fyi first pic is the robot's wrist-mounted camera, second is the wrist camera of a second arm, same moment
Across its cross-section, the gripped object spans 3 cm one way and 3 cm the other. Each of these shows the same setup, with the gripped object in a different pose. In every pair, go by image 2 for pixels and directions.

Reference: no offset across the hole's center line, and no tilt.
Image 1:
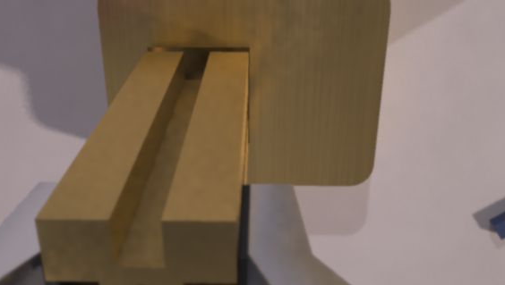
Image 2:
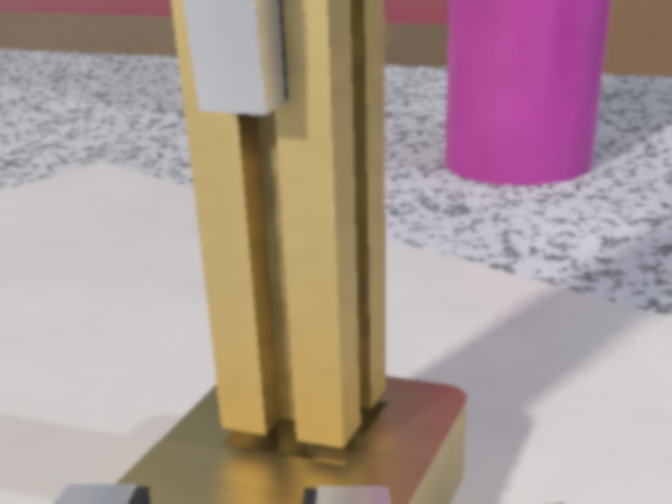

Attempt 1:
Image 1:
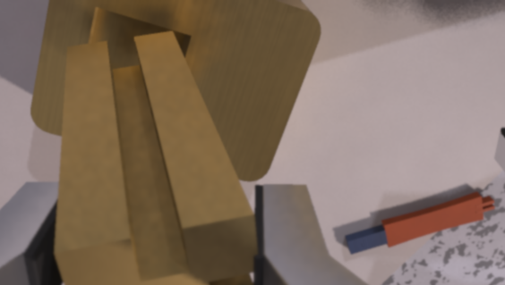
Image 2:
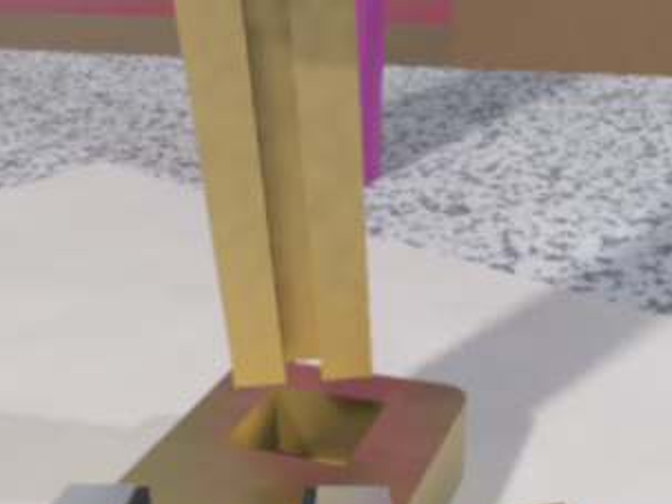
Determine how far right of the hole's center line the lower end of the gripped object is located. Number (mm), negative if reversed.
-0.1
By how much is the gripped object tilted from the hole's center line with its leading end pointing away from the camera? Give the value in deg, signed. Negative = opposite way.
6
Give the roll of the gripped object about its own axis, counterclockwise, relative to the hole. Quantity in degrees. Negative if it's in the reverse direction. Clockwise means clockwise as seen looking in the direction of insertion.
24
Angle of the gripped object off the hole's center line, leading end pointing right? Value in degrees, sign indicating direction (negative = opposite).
2
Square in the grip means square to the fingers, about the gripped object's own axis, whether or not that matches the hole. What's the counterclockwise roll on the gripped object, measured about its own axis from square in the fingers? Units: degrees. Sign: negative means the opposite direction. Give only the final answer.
5
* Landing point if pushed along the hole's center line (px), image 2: [306, 422]

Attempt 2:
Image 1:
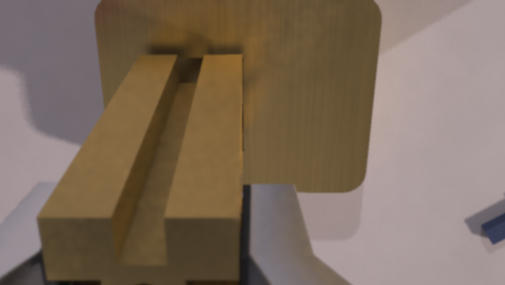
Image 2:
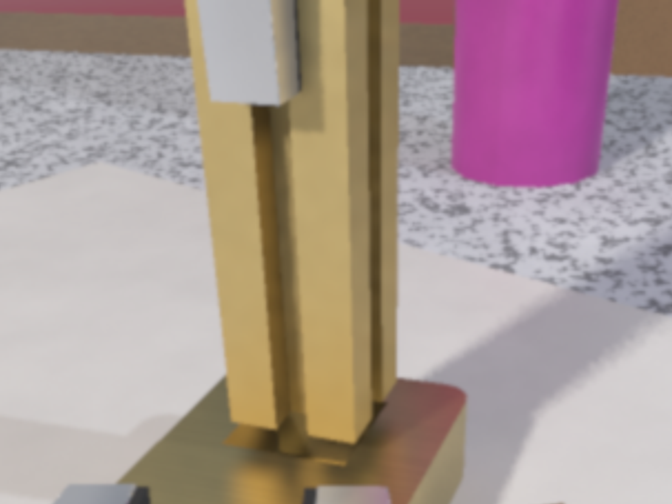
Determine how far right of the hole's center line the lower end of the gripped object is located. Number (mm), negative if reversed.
2.5
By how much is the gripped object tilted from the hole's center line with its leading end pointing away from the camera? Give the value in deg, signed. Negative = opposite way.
1
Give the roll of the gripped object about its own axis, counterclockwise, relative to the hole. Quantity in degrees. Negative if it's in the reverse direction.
0
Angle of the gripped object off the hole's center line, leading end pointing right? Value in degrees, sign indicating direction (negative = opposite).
0
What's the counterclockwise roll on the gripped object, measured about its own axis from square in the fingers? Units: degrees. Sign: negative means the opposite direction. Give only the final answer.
0
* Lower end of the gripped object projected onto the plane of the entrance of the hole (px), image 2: [317, 424]
